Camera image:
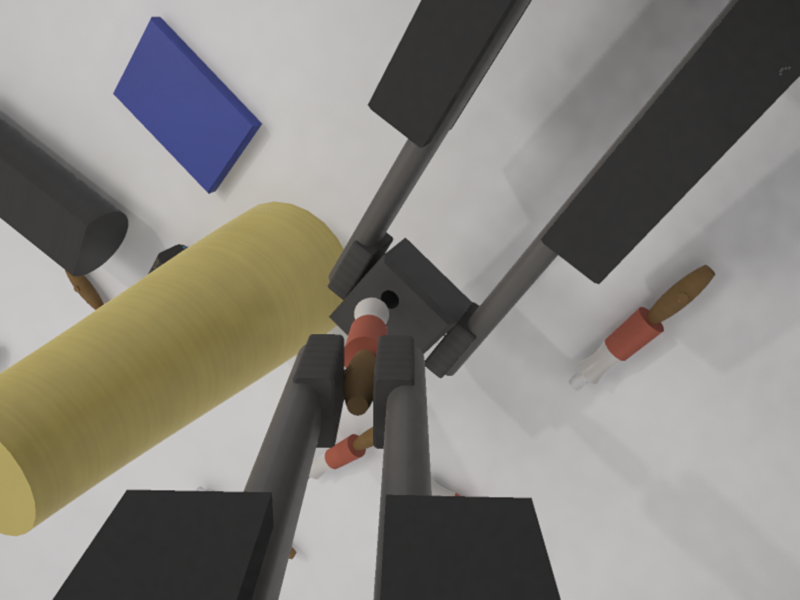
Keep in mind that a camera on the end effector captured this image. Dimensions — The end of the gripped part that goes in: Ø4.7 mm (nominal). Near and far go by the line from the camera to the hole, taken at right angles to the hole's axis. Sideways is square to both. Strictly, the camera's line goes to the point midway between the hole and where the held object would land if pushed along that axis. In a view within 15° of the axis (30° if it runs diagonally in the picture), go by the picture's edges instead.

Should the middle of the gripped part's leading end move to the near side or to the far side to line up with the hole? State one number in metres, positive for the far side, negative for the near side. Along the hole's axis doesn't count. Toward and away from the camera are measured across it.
-0.002
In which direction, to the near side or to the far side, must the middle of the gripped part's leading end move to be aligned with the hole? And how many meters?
near side, 0.002 m
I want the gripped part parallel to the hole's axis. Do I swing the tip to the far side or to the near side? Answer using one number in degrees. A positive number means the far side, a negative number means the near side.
-18
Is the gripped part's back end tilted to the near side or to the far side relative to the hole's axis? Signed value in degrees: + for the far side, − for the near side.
-18
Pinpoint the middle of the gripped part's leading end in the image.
x=373, y=305
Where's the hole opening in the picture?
x=389, y=299
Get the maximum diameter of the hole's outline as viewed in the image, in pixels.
20 px
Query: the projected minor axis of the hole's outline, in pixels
17 px
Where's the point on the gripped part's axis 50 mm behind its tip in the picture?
x=359, y=392
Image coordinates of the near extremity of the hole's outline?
x=396, y=293
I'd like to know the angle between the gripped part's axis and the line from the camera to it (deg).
20°
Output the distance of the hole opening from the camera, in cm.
17.8 cm
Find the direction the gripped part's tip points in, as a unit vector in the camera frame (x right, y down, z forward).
[0.01, -0.32, 0.95]
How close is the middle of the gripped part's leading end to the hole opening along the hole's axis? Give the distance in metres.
0.005 m
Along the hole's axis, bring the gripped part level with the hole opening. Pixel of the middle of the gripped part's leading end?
x=380, y=298
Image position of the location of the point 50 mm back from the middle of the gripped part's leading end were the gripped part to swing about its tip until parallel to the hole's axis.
x=270, y=400
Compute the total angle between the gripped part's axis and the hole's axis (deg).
21°
